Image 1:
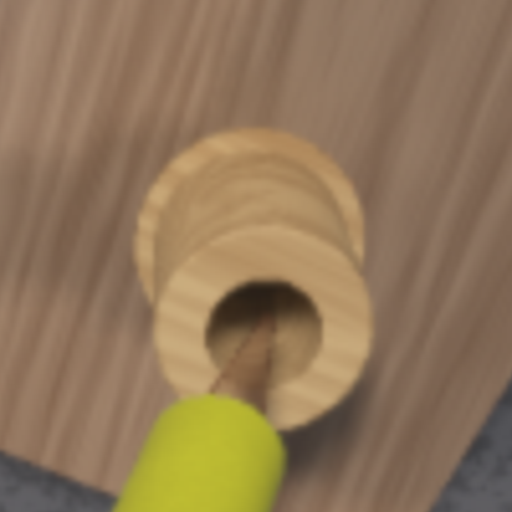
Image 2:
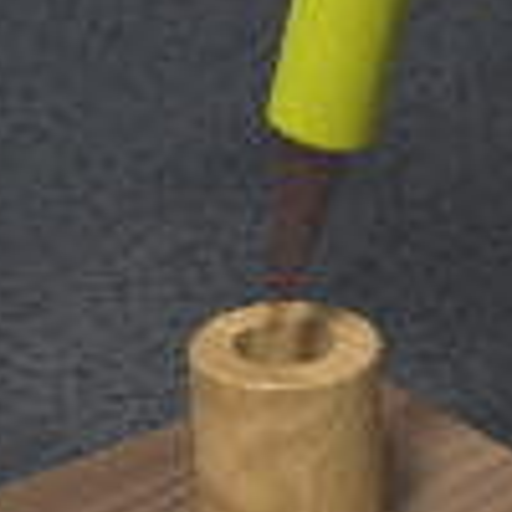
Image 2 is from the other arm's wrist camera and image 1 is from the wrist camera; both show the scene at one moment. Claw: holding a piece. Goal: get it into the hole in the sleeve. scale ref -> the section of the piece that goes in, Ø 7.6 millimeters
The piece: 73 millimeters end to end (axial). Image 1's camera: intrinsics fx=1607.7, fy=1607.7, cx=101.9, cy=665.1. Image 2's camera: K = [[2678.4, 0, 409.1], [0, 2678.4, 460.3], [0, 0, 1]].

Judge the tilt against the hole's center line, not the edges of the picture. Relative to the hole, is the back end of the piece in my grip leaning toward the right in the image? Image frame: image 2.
Yes
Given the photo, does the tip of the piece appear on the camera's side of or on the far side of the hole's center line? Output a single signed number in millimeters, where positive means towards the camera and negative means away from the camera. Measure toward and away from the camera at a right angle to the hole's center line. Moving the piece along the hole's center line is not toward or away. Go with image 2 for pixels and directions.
1.8
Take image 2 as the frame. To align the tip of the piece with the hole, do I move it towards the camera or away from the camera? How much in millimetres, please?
away, 1.8 mm
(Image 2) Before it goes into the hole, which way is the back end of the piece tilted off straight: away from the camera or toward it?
The back end is tilted 3° toward the camera.
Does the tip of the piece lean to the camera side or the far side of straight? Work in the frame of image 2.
It leans to the far side, by 3°.
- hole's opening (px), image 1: [263, 335]
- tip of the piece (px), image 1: [268, 321]
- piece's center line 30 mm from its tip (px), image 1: [206, 480]
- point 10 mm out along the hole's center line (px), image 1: [270, 375]
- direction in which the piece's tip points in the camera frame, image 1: [0.25, -0.60, 0.76]
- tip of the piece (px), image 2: [272, 332]
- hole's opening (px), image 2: [284, 342]
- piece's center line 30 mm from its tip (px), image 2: [329, 91]
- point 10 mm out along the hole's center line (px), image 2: [281, 262]
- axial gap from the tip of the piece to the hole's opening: 2.3 mm
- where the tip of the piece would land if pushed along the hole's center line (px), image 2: [273, 350]
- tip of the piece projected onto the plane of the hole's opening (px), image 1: [267, 313]
